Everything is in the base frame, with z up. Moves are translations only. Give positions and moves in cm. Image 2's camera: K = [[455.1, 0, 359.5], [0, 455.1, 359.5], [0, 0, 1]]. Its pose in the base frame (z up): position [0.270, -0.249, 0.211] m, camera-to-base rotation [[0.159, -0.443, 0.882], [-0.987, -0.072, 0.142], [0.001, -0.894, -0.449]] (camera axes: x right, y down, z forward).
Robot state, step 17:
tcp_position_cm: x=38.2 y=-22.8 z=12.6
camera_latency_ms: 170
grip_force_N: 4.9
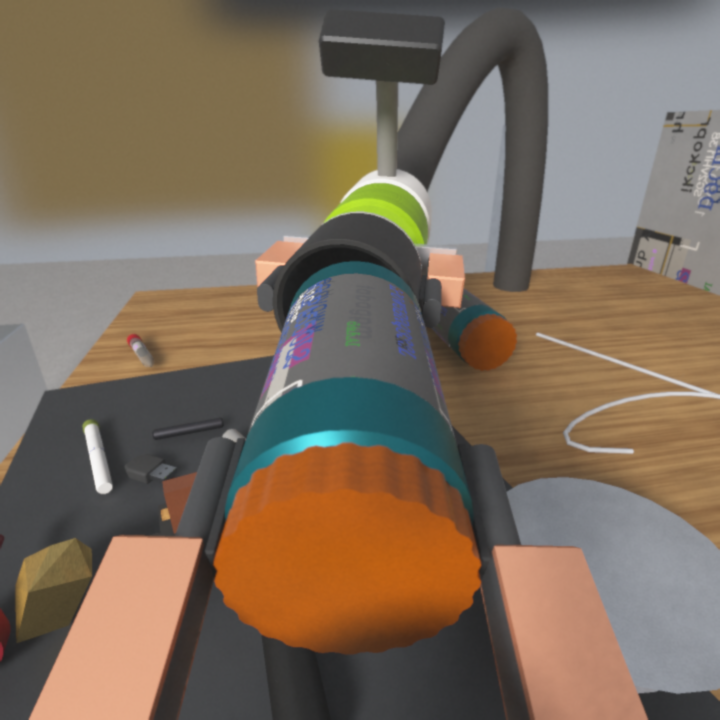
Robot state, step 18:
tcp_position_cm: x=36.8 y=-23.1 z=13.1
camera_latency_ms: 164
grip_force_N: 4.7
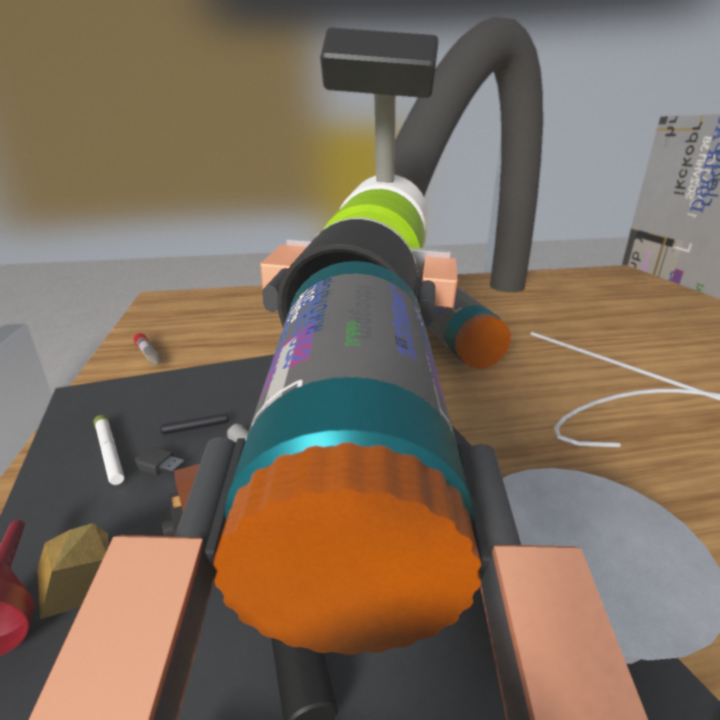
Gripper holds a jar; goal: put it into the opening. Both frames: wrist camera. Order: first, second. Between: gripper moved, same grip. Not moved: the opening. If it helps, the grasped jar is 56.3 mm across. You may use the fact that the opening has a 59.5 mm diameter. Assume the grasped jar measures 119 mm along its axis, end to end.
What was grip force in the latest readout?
4.7 N
